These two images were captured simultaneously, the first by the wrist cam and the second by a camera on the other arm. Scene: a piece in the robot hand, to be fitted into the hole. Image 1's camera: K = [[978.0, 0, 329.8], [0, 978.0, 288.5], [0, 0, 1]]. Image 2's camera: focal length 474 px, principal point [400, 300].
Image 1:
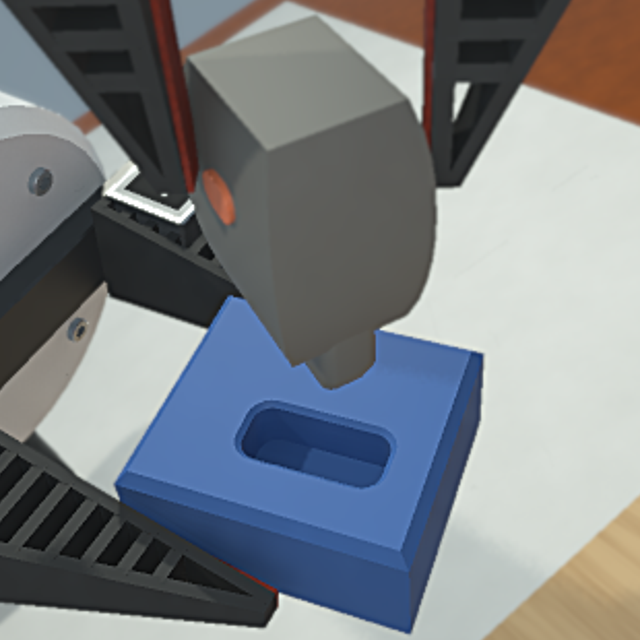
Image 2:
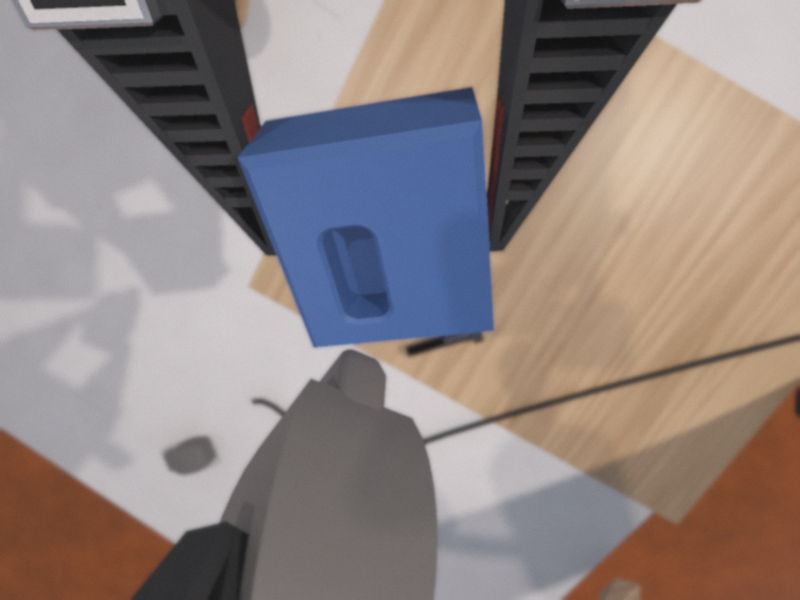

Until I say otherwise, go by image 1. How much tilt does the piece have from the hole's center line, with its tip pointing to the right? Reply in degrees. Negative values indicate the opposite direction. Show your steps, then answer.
Tip at [317, 340]
30 mm back along its center line: [300, 148]
If it were straight, that would be at [294, 147]
The difference has a component of 6.0 px to the right
At about 9.6 px/mm, that's 6.0 / 9.6 = 0.6 mm
Its back end leans asin(0.6 / 30) = 1° that way, so its tip points to the left
So: -1
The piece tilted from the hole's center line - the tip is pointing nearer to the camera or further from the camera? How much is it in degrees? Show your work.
Tip at [317, 340]
30 mm back along its center line: [300, 148]
If it were straight, that would be at [294, 147]
The difference has a component of 1.9 px nearer to the camera
At about 5.76 px/mm, that's 1.9 / 5.76 = 0.3 mm
Its back end leans asin(0.3 / 30) = 1° that way, so its tip points further from the camera
So: 1° further
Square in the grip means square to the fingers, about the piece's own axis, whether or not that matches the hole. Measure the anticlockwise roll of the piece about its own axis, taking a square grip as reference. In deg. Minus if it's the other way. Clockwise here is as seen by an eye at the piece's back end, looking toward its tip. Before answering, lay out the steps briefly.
Across its tip, its midline runs from [295, 349] to [338, 330]
Square in the fingers, that would run from [292, 340] to [341, 339]
So it's rolled about 30° anticlockwise
So: 30
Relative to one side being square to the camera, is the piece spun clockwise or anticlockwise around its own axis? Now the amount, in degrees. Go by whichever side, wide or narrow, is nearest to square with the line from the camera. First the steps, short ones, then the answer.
Across its tip, its midline runs from [295, 349] to [338, 330]
Square to the camera, that would run from [292, 342] to [341, 338]
So it's rolled about 25° anticlockwise
So: 25° anticlockwise
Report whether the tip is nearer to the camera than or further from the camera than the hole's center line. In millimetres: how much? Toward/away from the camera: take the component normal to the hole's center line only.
1.8 mm nearer
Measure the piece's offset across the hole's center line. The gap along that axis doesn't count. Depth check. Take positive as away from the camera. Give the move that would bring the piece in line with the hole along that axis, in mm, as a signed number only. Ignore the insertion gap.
+1.8
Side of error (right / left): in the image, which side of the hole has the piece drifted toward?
Right
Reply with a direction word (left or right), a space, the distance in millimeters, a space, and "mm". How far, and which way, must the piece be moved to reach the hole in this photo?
left 2.0 mm
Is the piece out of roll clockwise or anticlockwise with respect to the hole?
clockwise
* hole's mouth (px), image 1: [314, 442]
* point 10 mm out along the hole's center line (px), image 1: [308, 399]
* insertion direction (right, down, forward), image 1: [0.07, 0.71, 0.70]
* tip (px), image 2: [340, 384]
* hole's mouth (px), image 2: [357, 278]
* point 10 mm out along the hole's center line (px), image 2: [351, 313]
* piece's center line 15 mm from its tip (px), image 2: [325, 473]
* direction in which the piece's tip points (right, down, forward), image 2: [0.03, -0.65, 0.76]
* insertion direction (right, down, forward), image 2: [0.04, -0.63, 0.77]
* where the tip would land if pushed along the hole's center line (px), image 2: [356, 289]
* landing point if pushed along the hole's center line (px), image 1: [330, 451]
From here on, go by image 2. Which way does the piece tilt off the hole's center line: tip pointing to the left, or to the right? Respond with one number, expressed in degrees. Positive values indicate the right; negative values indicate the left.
0
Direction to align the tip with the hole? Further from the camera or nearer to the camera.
nearer
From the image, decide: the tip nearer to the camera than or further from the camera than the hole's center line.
further
